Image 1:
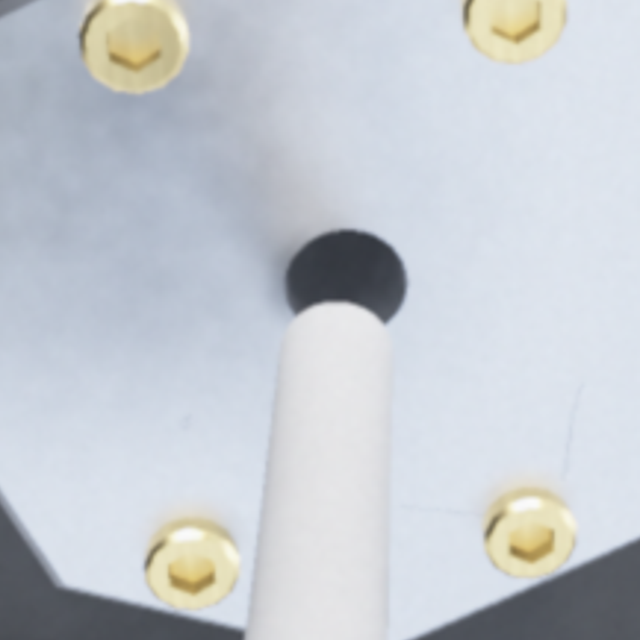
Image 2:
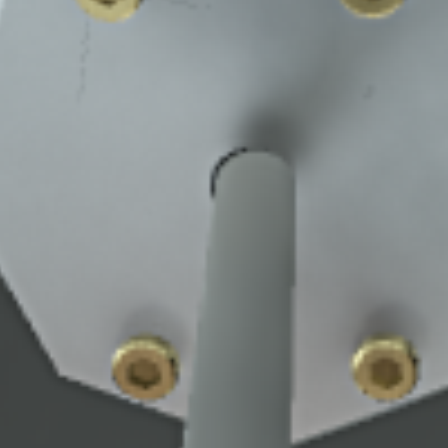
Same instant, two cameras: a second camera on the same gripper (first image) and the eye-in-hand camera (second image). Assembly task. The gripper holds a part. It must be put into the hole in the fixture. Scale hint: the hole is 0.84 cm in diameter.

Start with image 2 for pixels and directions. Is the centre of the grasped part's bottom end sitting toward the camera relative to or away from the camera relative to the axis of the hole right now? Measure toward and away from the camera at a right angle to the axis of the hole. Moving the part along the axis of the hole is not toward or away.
Toward
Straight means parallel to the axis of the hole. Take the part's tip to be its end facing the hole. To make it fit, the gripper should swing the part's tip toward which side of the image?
Right
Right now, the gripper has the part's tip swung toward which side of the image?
Left
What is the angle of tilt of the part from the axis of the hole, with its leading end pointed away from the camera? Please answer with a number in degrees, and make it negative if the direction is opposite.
-1
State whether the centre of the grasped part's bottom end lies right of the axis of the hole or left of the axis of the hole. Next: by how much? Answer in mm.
Right, 0.3 mm
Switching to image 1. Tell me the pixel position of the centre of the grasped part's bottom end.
[336, 354]
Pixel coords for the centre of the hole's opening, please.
[346, 284]
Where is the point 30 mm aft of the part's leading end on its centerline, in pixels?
[320, 591]
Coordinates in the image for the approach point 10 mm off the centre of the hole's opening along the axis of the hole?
[356, 354]
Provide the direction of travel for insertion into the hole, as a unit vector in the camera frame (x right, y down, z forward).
[-0.11, -0.46, 0.88]
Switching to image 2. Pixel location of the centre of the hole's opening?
[252, 188]
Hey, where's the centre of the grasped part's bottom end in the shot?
[255, 187]
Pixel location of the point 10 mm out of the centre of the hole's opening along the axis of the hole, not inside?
[239, 230]
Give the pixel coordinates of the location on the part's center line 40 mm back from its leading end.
[238, 428]
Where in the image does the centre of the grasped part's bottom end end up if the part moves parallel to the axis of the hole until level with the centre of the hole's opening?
[262, 165]
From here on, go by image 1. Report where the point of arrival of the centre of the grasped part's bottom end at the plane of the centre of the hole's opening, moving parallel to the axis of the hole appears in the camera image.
[331, 317]
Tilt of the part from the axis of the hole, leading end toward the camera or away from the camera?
Away
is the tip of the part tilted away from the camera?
yes
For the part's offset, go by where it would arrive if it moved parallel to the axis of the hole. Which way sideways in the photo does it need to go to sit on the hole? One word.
right
